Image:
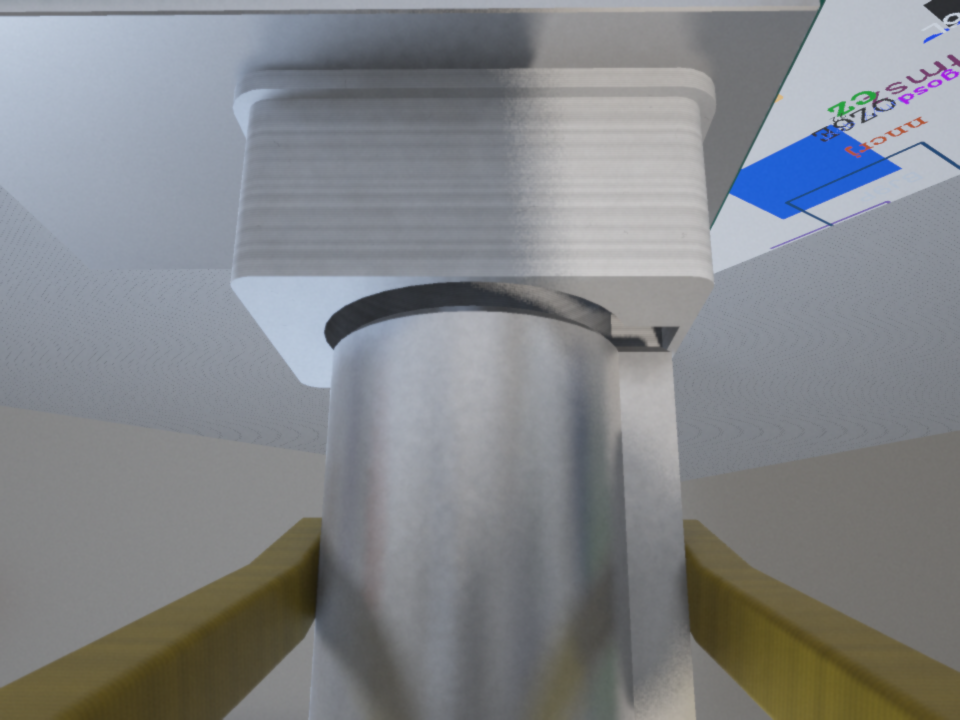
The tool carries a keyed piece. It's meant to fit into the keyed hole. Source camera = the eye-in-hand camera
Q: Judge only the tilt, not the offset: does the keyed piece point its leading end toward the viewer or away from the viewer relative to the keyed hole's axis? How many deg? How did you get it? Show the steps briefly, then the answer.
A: Leading end at (476, 355)
30 mm back along its center line: (474, 578)
If it were straight, that would be at (474, 578)
The difference has a component of 0.0 px toward the viewer
At about 0.63 px/mm, that's 0.0 / 0.63 = 0.0 mm
Its tail end leans asin(0.0 / 30) = 0° that way
=> 0 deg
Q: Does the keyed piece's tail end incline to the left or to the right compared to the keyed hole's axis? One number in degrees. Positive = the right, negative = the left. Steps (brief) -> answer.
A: Leading end at (476, 355)
30 mm back along its center line: (474, 578)
If it were straight, that would be at (474, 578)
The difference has a component of 0.1 px to the right
At about 7.84 px/mm, that's 0.1 / 7.84 = 0.0 mm
Its tail end leans asin(0.0 / 30) = 0° that way
=> 0
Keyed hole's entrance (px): (475, 341)
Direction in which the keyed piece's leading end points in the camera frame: [0.01, -0.95, 0.32]
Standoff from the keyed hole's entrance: 1.6 mm
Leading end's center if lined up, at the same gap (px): (475, 353)
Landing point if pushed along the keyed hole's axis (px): (476, 344)
